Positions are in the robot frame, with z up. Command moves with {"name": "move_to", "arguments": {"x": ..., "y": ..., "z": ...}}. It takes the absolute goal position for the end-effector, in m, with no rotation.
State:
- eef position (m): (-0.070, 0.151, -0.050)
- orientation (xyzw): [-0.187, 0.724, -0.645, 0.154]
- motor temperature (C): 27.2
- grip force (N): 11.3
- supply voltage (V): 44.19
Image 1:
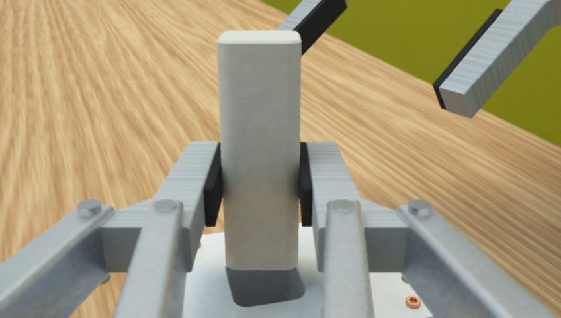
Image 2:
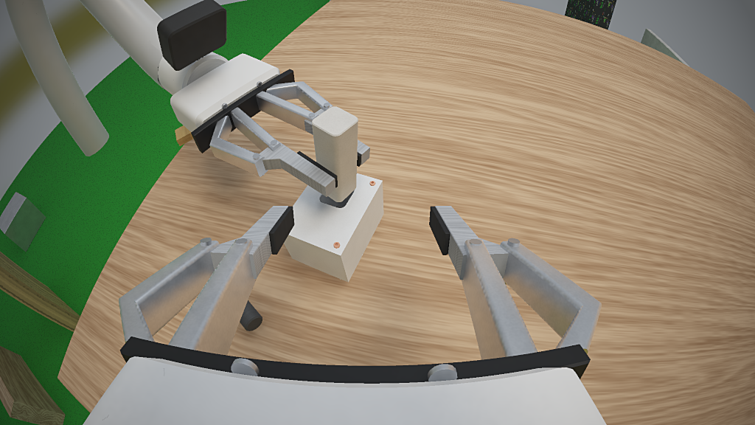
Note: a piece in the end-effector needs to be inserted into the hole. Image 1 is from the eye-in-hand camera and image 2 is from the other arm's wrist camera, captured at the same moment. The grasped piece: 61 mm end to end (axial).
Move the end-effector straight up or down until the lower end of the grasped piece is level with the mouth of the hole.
{"name": "move_to", "arguments": {"x": -0.070, "y": 0.151, "z": -0.058}}
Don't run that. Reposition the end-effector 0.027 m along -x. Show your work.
Now at (-0.070, 0.151, -0.050)
Move by (-0.027, 0.000, 0.000)
x: -0.070 - 0.027 = -0.097
y: 0.151 + 0.000 = 0.151
z: -0.050 + 0.000 = -0.050
Final answer: {"name": "move_to", "arguments": {"x": -0.097, "y": 0.151, "z": -0.050}}
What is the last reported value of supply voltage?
44.19 V
